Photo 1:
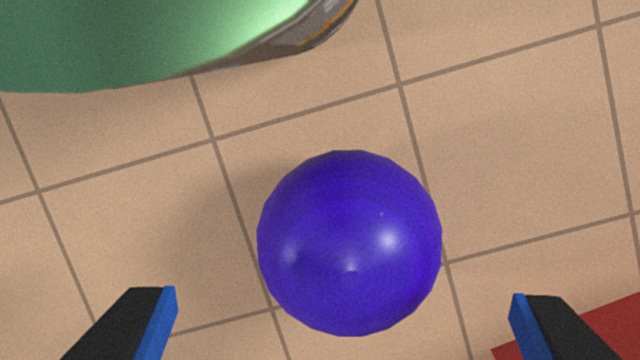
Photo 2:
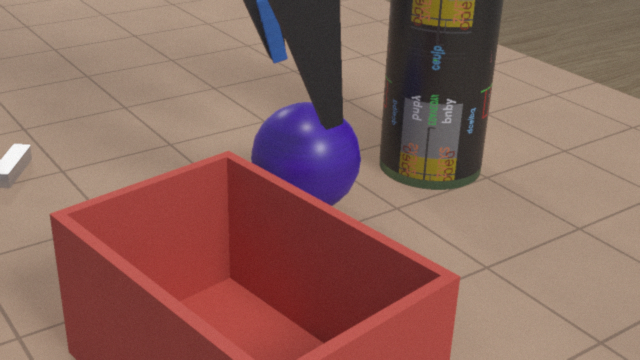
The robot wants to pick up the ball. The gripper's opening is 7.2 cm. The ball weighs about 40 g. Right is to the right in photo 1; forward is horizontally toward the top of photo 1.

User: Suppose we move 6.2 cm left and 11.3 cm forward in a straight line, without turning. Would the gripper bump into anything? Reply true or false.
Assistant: true
